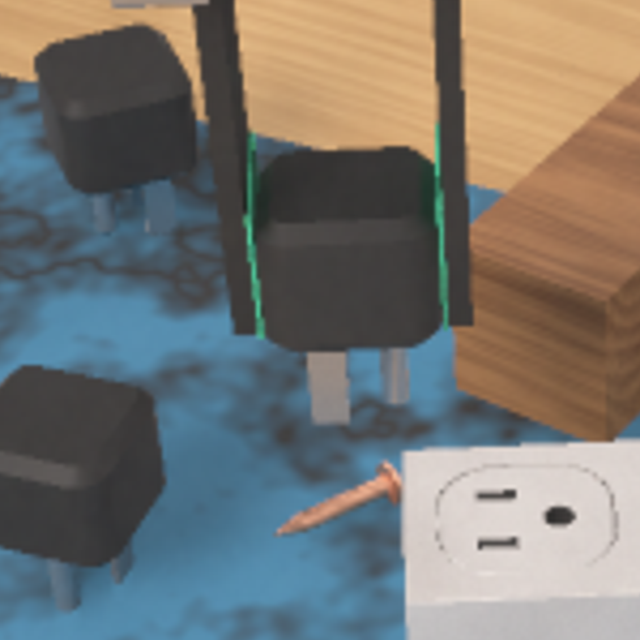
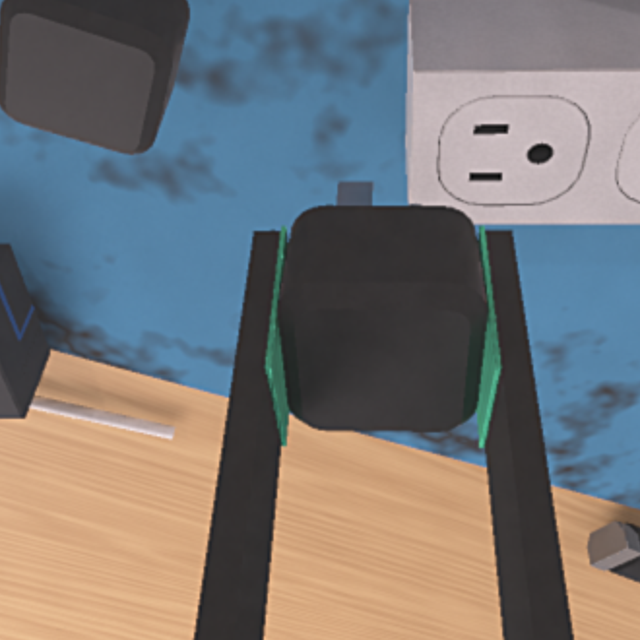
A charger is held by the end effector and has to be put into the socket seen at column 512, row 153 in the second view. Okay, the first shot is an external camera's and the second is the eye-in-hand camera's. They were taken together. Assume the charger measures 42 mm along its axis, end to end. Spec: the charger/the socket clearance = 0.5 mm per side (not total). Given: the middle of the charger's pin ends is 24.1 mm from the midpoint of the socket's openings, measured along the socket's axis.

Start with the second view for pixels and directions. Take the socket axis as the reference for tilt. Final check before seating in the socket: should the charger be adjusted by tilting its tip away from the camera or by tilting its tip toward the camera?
It should be adjusted by tilting its tip 7° toward the camera.
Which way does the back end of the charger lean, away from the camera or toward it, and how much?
Toward the camera, 7 degrees.
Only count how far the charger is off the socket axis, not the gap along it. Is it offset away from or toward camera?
Toward
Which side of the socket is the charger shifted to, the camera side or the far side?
The camera side, 8.5 mm.
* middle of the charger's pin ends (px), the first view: (362, 401)
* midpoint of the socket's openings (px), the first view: (526, 517)
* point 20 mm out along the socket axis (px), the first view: (523, 429)
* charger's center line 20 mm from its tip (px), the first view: (354, 299)
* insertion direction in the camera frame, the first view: [0.02, 0.75, 0.66]
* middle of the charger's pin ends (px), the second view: (383, 212)
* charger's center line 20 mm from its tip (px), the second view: (383, 280)
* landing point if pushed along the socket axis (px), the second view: (383, 136)
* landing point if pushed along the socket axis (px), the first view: (370, 507)
